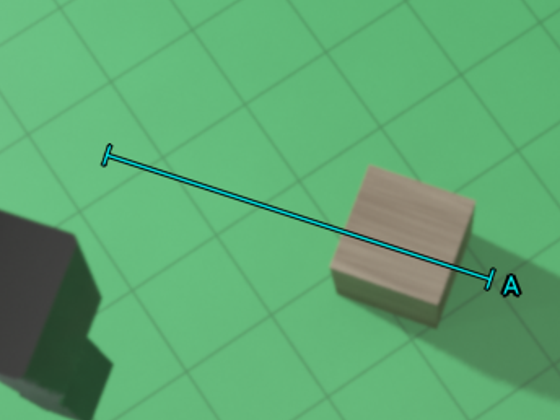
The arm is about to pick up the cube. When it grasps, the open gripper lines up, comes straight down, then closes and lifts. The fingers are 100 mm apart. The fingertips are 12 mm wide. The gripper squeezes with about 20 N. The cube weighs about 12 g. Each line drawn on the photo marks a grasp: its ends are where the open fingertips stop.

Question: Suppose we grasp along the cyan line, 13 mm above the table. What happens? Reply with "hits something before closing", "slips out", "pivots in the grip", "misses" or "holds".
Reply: holds
